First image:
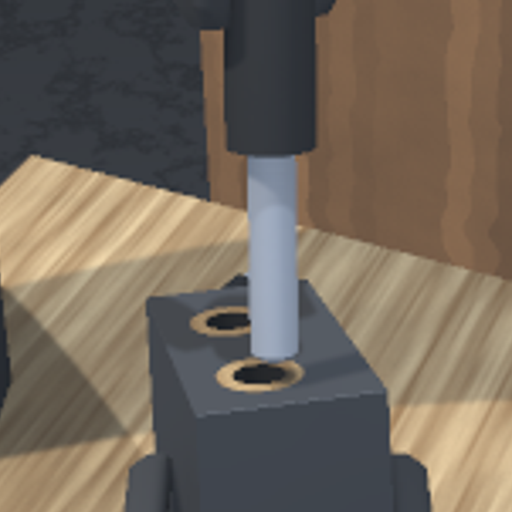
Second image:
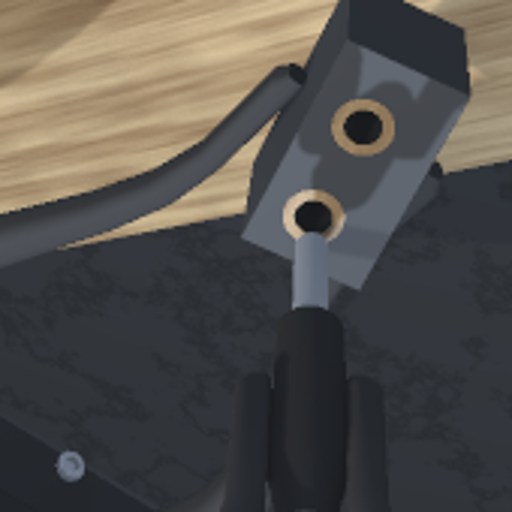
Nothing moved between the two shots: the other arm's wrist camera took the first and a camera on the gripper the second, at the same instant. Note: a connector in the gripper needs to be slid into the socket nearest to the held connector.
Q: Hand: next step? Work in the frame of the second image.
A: Swing the connector's tail end 2° left, pivoting on its tip. Shift the connector 2.4 mm toward the camera. Then guide it straight in.
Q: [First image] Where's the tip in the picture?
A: (274, 357)
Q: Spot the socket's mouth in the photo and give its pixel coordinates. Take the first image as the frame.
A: (259, 374)
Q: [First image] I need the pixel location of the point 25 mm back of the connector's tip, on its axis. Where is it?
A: (270, 62)
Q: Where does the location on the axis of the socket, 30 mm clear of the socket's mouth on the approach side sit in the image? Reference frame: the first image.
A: (241, 27)
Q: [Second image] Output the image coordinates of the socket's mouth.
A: (313, 217)
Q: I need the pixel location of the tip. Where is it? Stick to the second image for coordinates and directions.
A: (311, 244)
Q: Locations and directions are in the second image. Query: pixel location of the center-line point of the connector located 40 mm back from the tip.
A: (307, 475)
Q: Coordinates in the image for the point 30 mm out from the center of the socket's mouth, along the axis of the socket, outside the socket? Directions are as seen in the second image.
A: (299, 372)
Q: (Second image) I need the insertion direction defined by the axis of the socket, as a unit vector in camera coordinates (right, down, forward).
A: [0.07, -0.32, 0.94]
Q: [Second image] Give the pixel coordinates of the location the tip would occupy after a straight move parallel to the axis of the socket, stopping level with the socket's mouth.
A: (312, 234)
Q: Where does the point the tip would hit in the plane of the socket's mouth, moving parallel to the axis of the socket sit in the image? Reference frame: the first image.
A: (275, 382)
